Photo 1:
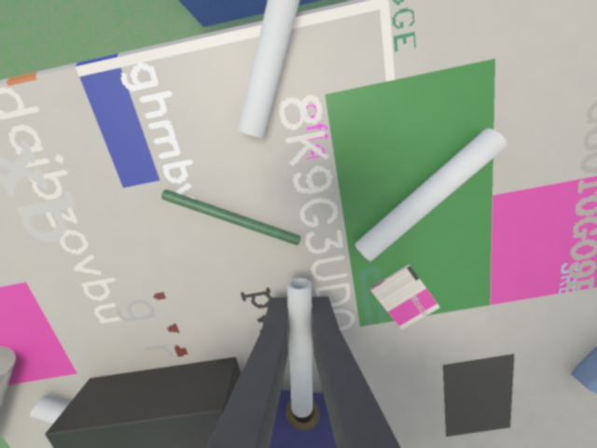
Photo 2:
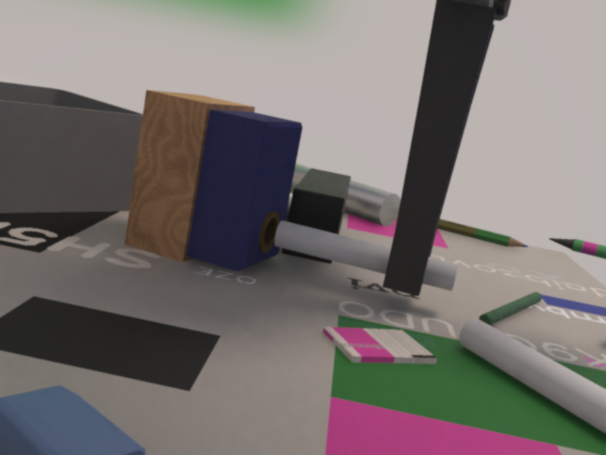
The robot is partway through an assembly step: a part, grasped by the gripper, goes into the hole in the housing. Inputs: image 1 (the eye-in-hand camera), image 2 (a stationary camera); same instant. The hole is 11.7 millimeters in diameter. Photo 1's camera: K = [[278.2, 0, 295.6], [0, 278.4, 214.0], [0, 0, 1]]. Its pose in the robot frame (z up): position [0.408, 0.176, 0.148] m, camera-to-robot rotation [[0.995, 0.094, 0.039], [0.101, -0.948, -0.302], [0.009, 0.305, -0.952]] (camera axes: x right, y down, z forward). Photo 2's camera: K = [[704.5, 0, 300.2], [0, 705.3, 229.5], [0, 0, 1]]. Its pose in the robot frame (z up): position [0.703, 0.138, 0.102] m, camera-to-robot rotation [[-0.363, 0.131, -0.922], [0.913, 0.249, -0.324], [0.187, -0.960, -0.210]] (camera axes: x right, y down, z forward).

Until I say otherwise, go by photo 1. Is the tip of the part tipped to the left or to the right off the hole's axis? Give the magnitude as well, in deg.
7.0 degrees right
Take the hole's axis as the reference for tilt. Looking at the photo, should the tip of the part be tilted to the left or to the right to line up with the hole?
To the left.
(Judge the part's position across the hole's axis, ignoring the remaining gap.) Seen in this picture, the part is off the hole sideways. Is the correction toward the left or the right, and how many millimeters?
Toward the right, 0.9 mm
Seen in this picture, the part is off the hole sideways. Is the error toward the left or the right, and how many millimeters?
Toward the left, 0.9 mm
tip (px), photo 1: [302, 407]
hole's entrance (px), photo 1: [303, 411]
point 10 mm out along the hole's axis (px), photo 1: [305, 397]
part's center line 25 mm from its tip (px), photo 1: [301, 370]
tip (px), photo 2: [278, 233]
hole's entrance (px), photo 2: [270, 232]
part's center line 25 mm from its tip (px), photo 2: [334, 247]
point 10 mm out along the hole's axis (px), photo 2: [291, 238]
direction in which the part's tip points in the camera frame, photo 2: [-0.95, -0.24, 0.21]
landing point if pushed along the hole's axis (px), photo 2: [271, 231]
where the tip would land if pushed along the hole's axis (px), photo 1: [301, 411]
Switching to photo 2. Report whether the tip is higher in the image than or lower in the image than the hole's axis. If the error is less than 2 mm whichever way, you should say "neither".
neither
